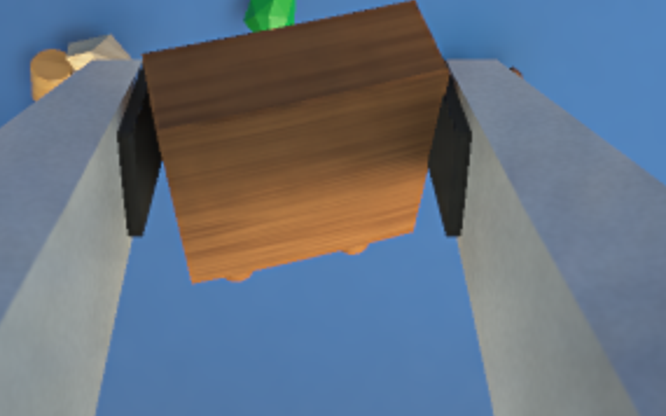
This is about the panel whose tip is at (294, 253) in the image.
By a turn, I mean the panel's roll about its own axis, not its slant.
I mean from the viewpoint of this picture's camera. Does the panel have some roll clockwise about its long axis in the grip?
No
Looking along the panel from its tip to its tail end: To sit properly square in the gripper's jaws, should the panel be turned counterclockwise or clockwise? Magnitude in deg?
15° counterclockwise
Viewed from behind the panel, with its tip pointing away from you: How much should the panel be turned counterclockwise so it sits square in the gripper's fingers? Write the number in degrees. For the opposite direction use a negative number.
-15
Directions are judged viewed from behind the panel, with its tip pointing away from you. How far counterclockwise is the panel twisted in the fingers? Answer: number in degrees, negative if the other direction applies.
15
